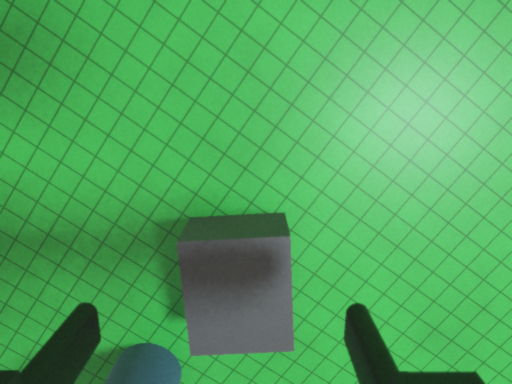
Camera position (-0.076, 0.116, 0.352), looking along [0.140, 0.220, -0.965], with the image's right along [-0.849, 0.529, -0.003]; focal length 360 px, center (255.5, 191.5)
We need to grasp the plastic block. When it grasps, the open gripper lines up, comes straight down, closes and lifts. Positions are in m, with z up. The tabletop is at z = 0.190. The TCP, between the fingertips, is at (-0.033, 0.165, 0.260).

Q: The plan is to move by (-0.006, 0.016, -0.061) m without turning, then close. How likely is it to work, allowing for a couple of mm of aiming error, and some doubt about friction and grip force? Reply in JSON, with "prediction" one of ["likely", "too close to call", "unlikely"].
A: {"prediction": "too close to call"}
